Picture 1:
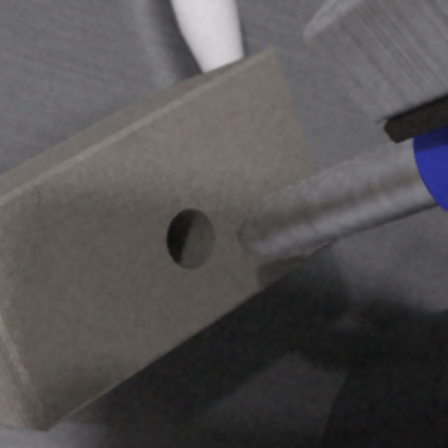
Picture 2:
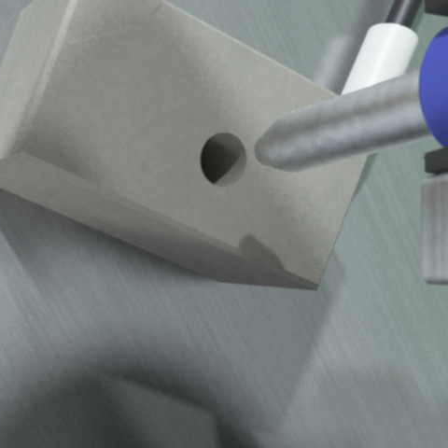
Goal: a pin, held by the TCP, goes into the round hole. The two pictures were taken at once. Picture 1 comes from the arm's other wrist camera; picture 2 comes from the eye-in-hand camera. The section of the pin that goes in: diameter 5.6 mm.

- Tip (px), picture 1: [249, 237]
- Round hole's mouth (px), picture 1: [191, 239]
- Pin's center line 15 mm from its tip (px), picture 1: [397, 179]
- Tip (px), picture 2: [264, 151]
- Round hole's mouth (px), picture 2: [223, 159]
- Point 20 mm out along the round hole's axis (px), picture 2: [357, 136]
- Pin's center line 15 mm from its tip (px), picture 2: [401, 111]
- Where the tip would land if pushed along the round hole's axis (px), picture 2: [216, 159]
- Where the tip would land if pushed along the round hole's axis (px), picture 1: [186, 246]
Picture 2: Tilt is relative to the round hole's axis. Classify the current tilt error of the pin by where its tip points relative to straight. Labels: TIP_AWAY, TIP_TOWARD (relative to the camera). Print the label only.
TIP_TOWARD
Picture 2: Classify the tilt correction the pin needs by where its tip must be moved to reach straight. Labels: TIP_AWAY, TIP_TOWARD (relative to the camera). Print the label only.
TIP_AWAY
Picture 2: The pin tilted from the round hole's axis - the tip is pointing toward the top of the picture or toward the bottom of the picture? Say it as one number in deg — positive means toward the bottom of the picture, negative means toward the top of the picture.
5
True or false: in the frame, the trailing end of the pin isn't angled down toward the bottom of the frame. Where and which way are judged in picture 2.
True
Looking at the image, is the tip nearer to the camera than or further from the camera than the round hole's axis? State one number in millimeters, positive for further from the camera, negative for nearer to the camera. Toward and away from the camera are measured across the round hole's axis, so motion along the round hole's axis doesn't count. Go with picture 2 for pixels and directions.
-0.9
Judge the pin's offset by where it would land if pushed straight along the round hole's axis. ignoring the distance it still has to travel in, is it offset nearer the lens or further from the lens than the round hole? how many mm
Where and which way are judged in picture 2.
nearer the lens, 0.9 mm
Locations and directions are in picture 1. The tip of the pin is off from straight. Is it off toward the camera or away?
toward
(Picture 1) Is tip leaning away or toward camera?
toward
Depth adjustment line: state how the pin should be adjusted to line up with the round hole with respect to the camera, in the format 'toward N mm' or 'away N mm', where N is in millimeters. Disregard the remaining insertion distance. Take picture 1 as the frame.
away 0.7 mm
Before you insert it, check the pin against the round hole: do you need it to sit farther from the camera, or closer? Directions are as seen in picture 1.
Farther
